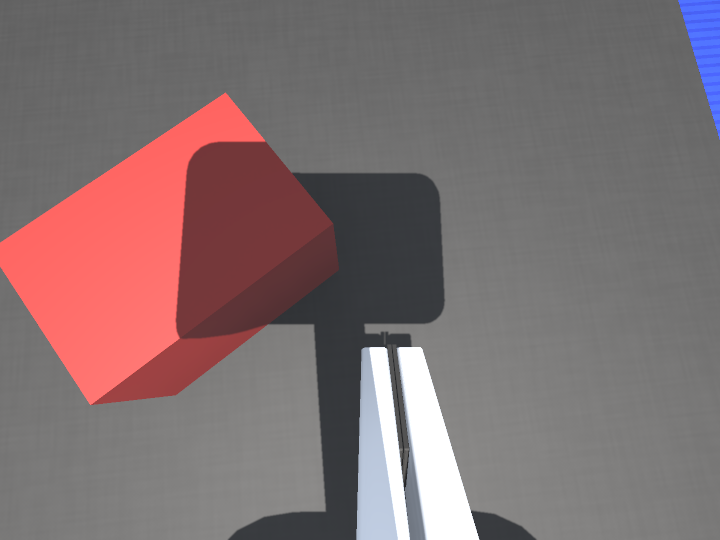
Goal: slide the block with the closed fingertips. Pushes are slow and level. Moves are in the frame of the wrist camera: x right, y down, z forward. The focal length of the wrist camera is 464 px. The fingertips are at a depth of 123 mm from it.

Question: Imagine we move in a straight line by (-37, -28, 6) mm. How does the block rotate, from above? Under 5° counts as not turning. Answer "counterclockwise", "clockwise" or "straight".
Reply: counterclockwise

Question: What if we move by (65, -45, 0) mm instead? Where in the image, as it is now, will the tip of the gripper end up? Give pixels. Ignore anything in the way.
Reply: (635, 191)
